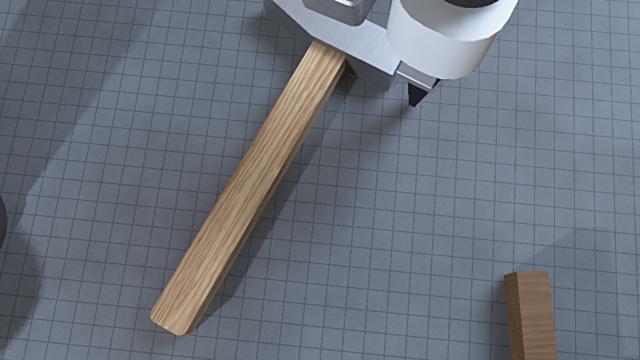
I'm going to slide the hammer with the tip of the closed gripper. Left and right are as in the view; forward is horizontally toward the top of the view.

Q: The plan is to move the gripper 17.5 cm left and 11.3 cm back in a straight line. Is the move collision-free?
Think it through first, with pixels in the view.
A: Path of the gripper's tip: (414, 100) to (187, 241)
Height above the table: 0.5 cm to 0.6 cm
After 12.3 cm, a finger hits the hammer at (272, 182).
Answer: No
